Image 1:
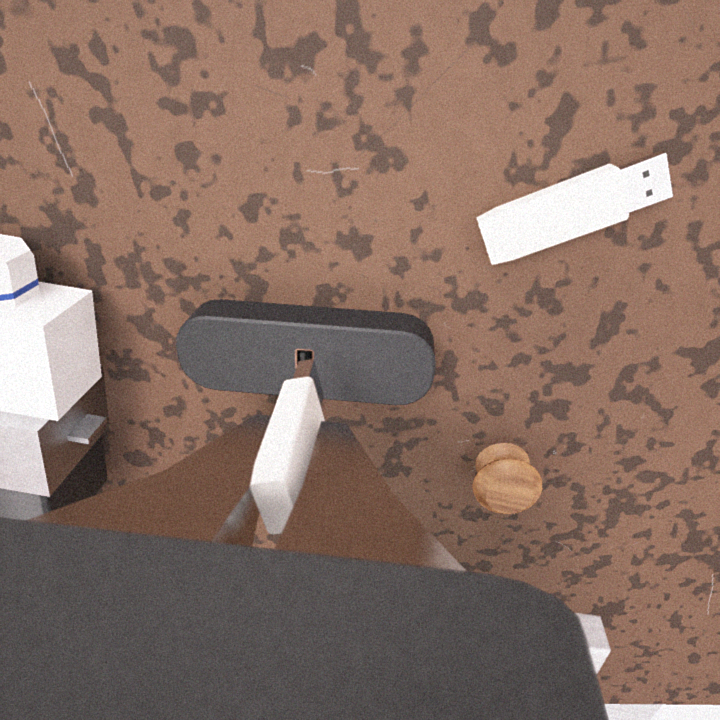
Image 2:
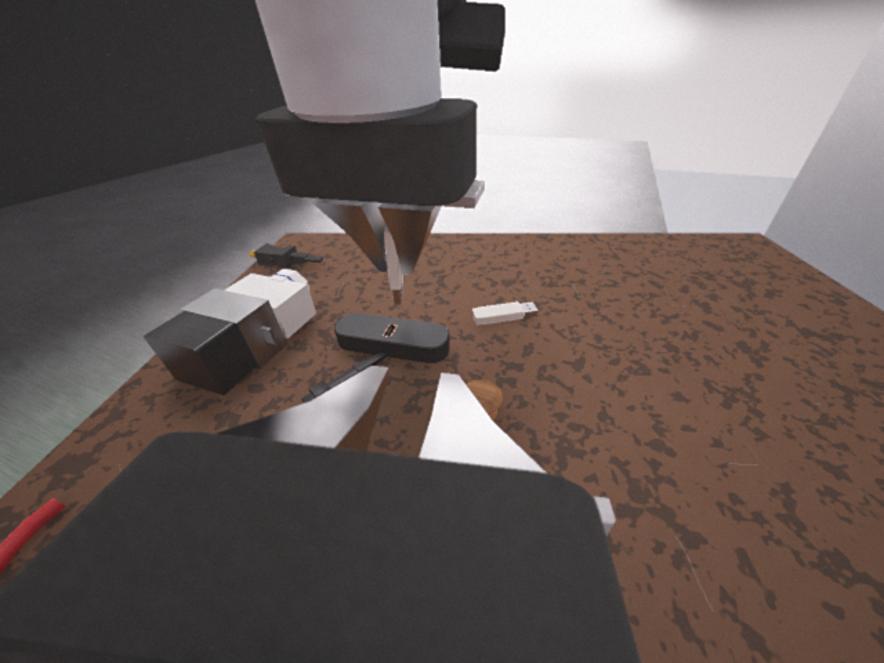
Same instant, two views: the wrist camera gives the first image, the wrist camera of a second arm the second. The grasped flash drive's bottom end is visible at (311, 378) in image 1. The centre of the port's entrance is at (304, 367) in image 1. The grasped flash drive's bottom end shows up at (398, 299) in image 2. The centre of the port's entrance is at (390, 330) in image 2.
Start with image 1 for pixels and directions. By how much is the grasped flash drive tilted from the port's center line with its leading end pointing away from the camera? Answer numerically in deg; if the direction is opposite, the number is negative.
1
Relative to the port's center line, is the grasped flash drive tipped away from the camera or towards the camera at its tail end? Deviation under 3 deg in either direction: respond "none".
none
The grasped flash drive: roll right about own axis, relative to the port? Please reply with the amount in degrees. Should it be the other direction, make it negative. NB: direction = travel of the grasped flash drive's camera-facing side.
-14
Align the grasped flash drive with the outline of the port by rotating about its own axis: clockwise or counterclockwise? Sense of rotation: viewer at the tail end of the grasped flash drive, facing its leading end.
Clockwise
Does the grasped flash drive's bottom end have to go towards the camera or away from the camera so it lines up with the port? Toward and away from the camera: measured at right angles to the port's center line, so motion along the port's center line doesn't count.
Away
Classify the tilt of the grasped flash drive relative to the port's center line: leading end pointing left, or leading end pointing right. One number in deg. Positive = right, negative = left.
-1
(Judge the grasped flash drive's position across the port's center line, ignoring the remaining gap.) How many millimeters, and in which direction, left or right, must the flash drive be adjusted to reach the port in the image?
2.9 mm, left
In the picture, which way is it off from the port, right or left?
right
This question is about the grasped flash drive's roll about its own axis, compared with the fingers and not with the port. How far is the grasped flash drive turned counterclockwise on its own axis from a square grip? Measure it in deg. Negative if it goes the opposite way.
16
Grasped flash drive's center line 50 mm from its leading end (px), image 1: (276, 507)
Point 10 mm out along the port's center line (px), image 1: (298, 384)
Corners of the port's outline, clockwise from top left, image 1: (296, 349), (312, 350), (312, 384), (297, 383)
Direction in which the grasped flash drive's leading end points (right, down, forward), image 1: [0.06, -0.47, 0.88]
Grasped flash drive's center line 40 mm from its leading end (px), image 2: (392, 244)
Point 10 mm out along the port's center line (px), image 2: (388, 318)
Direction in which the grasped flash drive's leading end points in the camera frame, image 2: [-0.01, 0.79, 0.62]
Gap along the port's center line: 2.04 cm
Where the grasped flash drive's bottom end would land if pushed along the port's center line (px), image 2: (402, 323)
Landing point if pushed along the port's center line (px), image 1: (322, 344)
